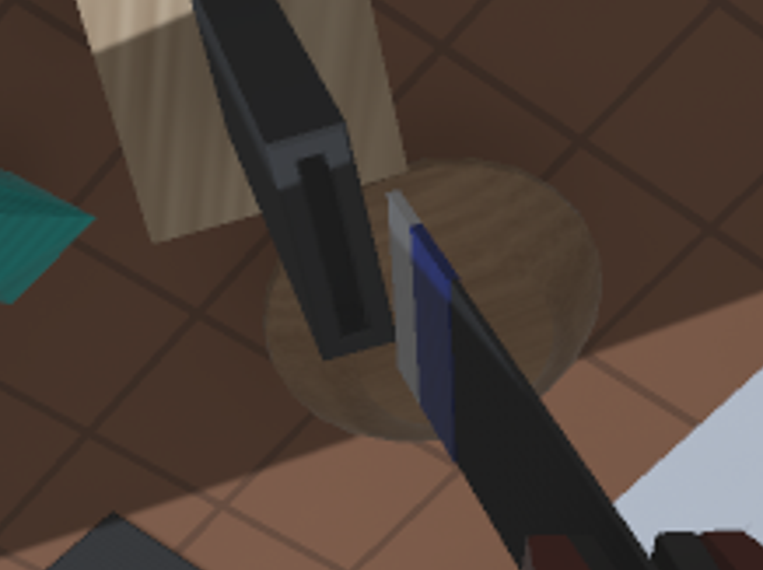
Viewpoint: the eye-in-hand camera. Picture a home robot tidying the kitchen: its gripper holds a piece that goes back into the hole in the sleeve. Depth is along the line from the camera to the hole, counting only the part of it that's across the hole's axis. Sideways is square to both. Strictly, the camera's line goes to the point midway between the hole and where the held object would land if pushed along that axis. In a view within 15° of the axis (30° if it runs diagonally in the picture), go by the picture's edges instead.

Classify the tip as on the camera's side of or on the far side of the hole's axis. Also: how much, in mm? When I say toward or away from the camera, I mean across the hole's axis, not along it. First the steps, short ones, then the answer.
Tip at (398, 281), hole at (335, 249)
Gap along the axis ≈ 10.1 mm
Pushed straight in, it lands at (358, 205)
Its miss has a component of 30.3 px towards the camera
Scale that way ≈ 10.06 px/mm
Offset = 30.3 / 10.06 = 3.0 mm
So: 3.0 mm to the camera's side
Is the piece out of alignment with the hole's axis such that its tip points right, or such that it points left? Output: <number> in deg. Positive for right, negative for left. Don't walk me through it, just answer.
-3
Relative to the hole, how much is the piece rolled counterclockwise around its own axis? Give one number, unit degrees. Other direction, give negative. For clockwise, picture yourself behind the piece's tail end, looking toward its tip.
-7
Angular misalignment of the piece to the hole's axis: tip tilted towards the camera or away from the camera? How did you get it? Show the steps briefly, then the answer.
If it were straight, the piece would be seen about 41° from end-on
It's seen about 45° from end-on
Its tail end leans 45 - 41 = 4° away from the camera, so its tip points towards the camera
So: towards
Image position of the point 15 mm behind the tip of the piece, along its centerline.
(489, 426)
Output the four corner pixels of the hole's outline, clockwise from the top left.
(299, 162), (326, 154), (369, 331), (344, 338)
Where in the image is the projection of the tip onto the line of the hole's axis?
(373, 327)
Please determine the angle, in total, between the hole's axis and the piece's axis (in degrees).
6
